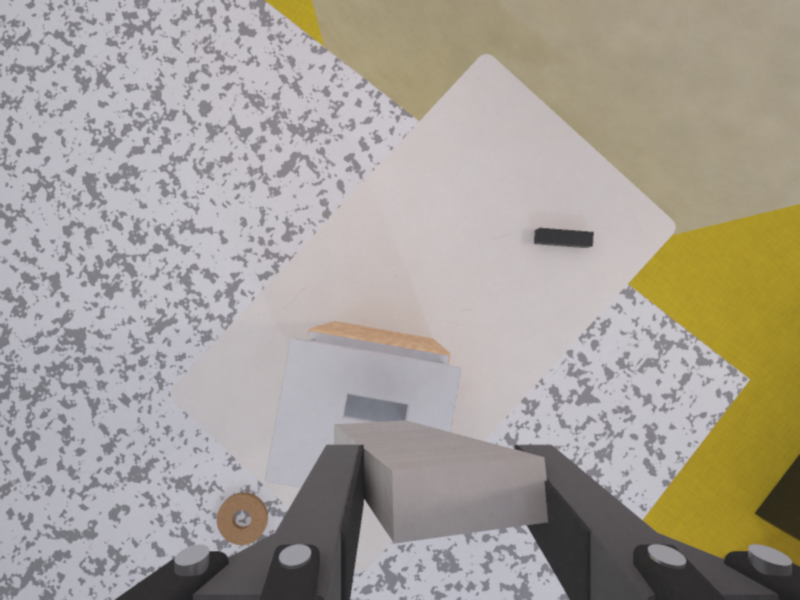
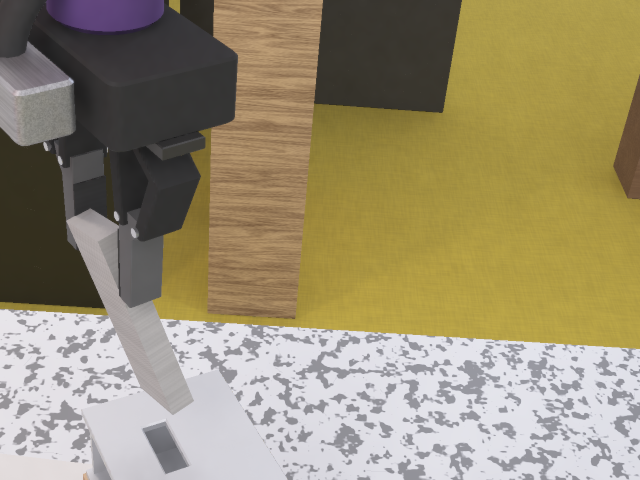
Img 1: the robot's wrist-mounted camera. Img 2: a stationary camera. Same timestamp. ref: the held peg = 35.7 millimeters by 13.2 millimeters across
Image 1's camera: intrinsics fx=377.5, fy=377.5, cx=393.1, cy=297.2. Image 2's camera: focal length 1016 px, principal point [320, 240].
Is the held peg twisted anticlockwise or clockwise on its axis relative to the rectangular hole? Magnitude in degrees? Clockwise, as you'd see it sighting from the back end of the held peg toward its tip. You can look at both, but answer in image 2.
anticlockwise, 10°
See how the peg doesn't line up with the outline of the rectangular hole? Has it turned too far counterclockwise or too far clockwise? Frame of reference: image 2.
counterclockwise
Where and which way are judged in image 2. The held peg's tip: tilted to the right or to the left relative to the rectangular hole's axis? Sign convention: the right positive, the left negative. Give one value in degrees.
18
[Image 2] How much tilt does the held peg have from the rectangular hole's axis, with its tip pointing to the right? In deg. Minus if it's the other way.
18
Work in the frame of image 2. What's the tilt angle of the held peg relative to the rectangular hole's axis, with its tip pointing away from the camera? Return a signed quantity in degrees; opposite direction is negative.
-7
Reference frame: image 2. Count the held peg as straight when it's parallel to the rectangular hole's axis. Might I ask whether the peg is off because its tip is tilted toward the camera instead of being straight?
Yes
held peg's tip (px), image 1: [371, 436]
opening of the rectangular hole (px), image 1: [375, 411]
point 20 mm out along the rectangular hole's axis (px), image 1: [373, 422]
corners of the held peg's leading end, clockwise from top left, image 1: [334, 424], [406, 420], [407, 448], [333, 454]
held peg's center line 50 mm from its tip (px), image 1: [399, 453]
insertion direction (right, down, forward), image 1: [0.00, 0.02, 1.00]
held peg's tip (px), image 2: [167, 394]
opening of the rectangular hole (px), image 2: [165, 445]
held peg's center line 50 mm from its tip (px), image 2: [134, 320]
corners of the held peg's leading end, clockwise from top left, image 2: [141, 387], [161, 374], [194, 401], [173, 415]
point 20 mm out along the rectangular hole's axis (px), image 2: [165, 419]
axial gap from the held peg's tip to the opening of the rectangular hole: 38.6 mm
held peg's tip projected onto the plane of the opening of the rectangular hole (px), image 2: [167, 445]
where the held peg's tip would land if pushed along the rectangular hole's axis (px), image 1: [375, 413]
